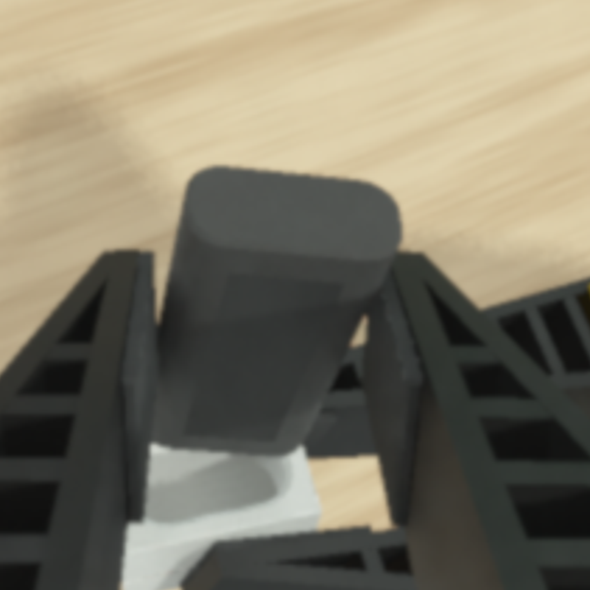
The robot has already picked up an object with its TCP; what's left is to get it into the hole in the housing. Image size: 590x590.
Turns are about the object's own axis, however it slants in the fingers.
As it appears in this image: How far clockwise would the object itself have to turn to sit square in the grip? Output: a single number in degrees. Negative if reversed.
0
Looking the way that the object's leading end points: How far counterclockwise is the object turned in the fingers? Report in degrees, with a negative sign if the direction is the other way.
0
